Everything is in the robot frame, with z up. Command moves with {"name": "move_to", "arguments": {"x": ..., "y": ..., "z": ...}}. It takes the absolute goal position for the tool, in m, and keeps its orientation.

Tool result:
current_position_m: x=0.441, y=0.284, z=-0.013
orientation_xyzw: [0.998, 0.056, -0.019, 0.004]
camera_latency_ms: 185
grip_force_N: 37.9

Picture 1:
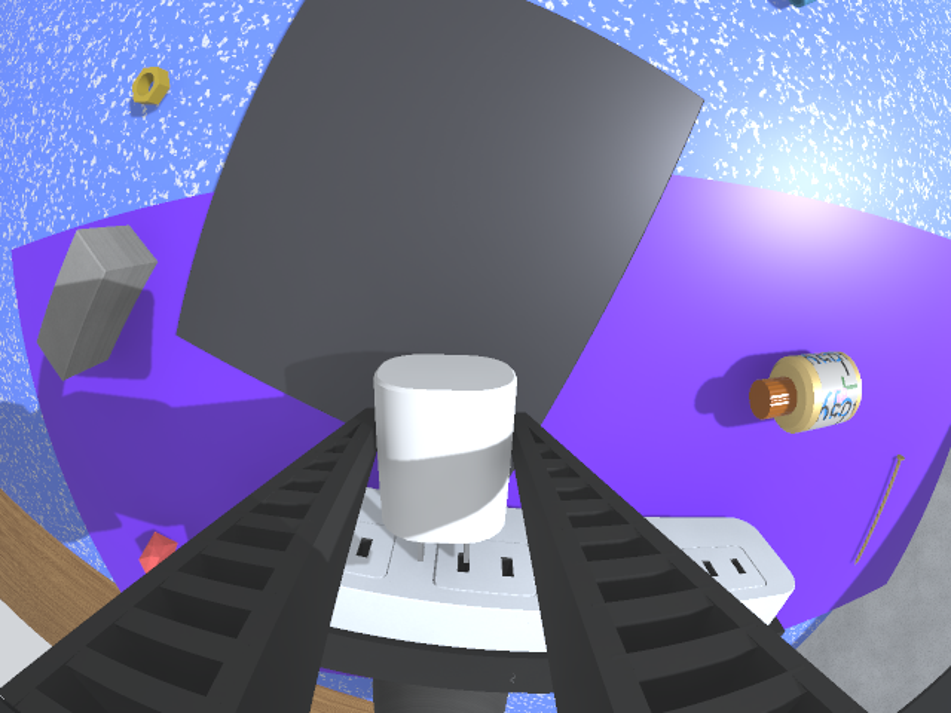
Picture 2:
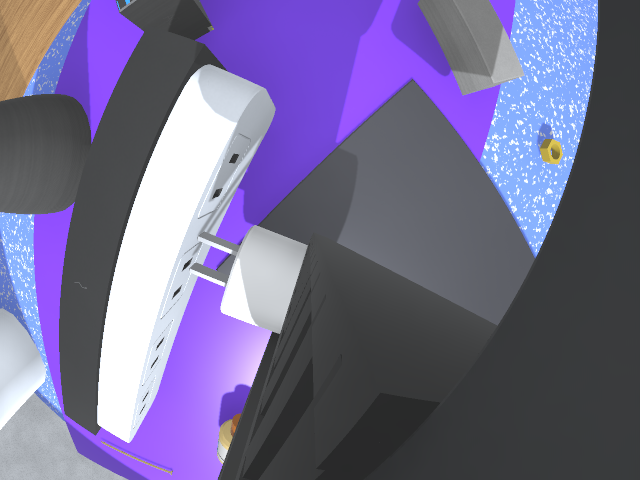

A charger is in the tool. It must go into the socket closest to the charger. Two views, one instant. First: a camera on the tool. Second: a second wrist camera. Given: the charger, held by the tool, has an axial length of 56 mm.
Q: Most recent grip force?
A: 37.9 N
